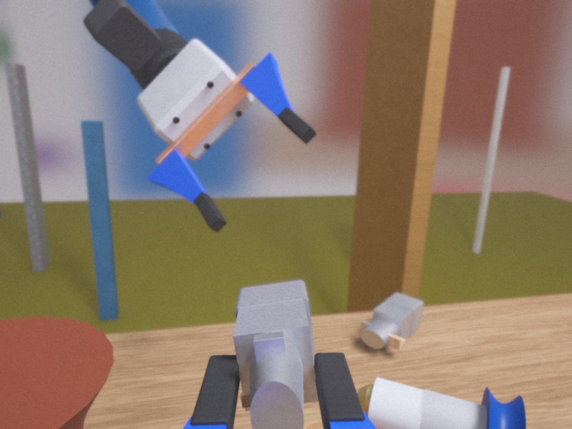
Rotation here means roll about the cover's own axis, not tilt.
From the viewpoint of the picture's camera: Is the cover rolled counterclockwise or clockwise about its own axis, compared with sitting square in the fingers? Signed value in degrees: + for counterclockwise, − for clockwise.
7
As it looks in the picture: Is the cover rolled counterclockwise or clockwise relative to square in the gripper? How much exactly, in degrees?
7° counterclockwise
